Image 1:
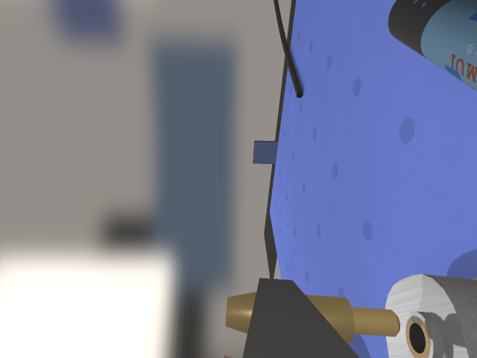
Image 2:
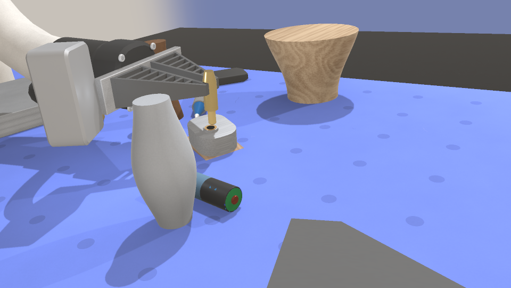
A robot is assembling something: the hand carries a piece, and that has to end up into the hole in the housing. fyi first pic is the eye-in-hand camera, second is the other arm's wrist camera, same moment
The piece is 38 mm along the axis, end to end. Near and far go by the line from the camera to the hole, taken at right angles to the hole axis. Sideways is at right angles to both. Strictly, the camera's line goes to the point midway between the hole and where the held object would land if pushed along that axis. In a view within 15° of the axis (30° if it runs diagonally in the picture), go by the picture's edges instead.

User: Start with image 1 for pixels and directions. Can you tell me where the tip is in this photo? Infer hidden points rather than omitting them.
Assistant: (395, 323)
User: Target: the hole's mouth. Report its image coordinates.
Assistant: (417, 337)
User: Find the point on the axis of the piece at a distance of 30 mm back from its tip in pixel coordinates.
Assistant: (261, 313)
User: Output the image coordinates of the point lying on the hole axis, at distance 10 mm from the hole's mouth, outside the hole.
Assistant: (371, 332)
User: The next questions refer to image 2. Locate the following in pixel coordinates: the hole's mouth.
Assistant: (210, 127)
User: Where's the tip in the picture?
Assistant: (212, 123)
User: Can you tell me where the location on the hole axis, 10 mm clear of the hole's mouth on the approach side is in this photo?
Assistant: (209, 114)
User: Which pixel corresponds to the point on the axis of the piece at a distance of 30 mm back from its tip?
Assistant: (209, 82)
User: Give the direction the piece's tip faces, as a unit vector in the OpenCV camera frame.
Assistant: [0.02, 0.89, 0.46]
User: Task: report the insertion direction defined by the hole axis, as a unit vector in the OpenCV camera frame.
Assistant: [0.03, 0.87, 0.50]
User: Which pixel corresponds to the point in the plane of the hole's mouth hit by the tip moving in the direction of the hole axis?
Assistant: (212, 128)
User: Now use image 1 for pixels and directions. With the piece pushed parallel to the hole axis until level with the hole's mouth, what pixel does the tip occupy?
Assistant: (413, 325)
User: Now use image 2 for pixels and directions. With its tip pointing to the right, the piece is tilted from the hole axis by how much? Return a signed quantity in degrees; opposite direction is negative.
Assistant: -1
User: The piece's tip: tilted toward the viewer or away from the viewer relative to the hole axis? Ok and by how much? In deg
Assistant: toward, 3 deg
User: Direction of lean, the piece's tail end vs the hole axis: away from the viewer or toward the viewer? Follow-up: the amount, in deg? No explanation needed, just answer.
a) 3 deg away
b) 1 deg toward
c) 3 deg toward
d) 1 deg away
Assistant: a
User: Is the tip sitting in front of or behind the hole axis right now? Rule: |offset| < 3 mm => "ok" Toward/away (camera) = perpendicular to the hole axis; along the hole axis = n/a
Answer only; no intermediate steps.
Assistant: ok
